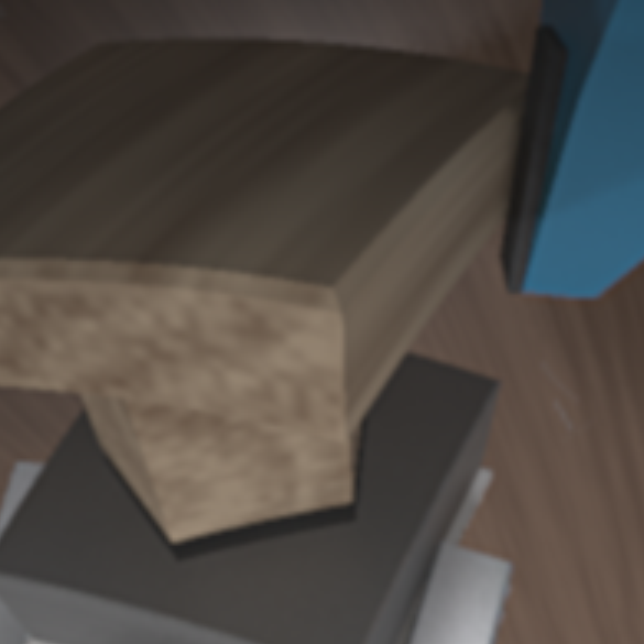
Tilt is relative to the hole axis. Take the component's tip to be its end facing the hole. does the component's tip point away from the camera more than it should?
no

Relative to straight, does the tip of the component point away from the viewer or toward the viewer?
toward

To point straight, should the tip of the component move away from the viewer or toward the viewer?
away
